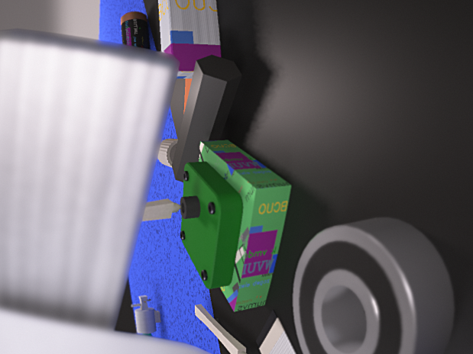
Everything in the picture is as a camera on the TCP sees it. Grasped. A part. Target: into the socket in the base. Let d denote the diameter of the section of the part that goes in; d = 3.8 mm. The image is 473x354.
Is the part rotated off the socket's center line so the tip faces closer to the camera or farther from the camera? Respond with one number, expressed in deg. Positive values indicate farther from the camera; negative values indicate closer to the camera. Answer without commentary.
23
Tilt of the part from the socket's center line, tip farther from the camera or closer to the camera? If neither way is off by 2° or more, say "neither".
farther
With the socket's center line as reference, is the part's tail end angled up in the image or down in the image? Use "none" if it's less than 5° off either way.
none
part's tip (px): (179, 206)
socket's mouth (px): (182, 207)
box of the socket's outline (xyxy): [181, 202, 184, 213]
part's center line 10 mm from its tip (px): (157, 210)
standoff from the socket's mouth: 1.8 mm
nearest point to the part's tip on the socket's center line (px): (178, 208)
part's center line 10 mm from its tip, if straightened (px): (153, 209)
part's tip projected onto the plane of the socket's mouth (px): (183, 206)
